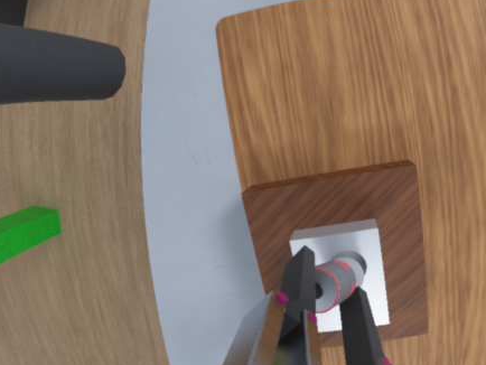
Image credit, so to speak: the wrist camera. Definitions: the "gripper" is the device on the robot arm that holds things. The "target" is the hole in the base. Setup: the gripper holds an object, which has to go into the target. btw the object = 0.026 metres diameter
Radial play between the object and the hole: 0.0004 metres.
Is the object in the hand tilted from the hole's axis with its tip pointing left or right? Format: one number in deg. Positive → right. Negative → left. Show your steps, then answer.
Tip at (345, 276)
30 mm back along its center line: (329, 284)
If it were straight, that would be at (345, 299)
The difference has a component of 15.7 px left
At about 1.7 px/mm, that's 15.7 / 1.7 = 9.2 mm
Its tail end leans asin(9.2 / 30) = 18° that way, so its tip points right
So: 18

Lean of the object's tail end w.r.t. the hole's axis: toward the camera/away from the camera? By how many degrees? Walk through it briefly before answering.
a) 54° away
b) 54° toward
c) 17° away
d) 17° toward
Tip at (345, 276)
30 mm back along its center line: (329, 284)
If it were straight, that would be at (345, 299)
The difference has a component of 12.8 px toward the camera
At about 1.45 px/mm, that's 12.8 / 1.45 = 8.8 mm
Its tail end leans asin(8.8 / 30) = 17° that way, so its tip points away from the camera
So: d

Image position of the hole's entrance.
(347, 267)

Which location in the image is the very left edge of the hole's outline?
(328, 267)

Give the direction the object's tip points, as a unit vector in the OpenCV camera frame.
[0.40, 0.08, 0.91]

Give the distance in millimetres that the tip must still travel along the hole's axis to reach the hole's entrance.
8.4 mm

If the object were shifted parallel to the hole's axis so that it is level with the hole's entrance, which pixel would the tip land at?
(345, 270)
